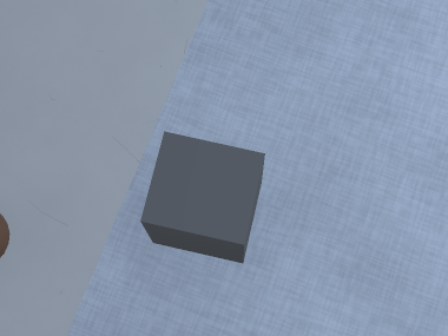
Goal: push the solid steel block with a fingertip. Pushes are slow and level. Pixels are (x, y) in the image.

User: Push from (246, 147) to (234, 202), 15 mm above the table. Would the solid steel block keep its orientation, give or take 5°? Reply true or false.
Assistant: false
